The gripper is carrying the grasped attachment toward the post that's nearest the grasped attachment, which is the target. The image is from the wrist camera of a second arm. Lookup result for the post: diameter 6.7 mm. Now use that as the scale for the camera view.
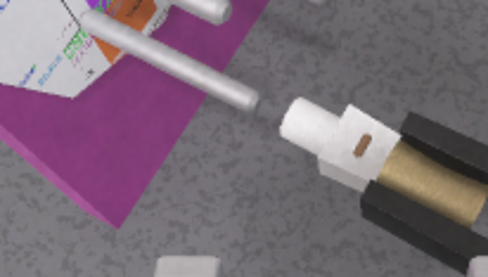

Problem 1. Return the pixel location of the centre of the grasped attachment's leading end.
(290, 116)
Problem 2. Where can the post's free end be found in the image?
(258, 104)
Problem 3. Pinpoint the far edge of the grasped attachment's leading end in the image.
(295, 119)
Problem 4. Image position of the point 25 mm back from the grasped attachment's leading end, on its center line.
(372, 159)
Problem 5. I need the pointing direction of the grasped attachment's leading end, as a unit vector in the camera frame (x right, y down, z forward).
[-0.88, -0.47, 0.09]
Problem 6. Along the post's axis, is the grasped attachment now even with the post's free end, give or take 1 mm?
no
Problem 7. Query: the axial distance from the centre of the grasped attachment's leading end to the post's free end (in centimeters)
1.06
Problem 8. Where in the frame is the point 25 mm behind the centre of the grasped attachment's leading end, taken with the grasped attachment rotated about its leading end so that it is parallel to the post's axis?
(372, 157)
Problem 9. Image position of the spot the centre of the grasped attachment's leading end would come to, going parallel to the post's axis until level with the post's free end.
(256, 99)
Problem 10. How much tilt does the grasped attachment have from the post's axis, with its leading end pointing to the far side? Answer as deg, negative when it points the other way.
-3
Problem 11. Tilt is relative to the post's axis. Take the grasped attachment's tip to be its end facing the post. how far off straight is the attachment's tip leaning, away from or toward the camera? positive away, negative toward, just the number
-3°
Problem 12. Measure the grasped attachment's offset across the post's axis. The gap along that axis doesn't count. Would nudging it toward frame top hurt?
Yes
